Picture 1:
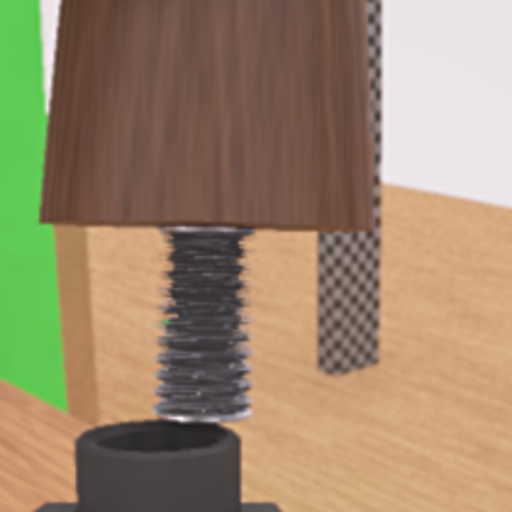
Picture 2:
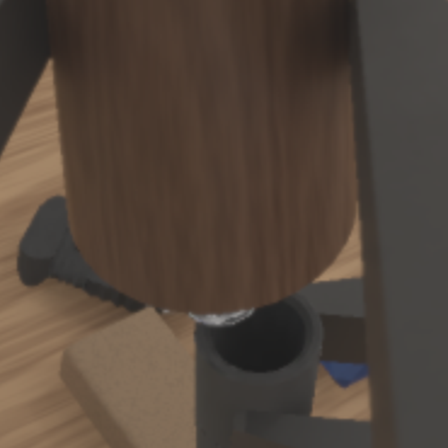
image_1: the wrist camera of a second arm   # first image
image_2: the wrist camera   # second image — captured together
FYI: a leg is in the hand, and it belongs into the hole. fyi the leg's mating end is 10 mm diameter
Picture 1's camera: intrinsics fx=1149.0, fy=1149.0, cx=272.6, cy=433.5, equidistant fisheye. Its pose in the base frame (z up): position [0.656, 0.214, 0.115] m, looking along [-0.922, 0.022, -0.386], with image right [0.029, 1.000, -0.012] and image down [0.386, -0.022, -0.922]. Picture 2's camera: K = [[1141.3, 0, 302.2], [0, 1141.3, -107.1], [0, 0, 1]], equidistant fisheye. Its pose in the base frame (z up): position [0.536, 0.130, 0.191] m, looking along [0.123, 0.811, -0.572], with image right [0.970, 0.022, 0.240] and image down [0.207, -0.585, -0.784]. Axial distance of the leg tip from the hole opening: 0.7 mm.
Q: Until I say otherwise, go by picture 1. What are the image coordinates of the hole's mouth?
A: (157, 435)

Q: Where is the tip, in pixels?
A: (202, 416)

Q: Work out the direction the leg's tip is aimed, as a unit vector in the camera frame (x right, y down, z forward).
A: [-0.03, 0.99, 0.15]

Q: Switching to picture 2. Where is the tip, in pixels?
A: (219, 296)

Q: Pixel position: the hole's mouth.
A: (258, 329)

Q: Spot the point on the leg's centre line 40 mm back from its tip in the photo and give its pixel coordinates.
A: (201, 51)

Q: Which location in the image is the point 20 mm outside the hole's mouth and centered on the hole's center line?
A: (265, 228)

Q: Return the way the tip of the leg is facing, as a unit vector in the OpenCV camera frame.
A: [0.00, 0.84, 0.55]

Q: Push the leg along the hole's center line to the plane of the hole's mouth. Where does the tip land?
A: (219, 299)

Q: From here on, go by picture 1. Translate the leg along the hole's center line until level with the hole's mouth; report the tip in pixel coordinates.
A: (202, 424)

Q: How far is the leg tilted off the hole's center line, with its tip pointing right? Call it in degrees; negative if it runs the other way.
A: -2

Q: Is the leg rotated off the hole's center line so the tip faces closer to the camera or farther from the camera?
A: closer

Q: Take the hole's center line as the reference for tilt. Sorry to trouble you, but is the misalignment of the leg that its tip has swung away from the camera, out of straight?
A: No

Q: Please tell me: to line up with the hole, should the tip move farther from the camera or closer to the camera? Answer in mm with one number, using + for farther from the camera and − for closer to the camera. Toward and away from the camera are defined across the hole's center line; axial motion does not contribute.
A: -4.8

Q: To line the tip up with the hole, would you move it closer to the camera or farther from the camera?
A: closer
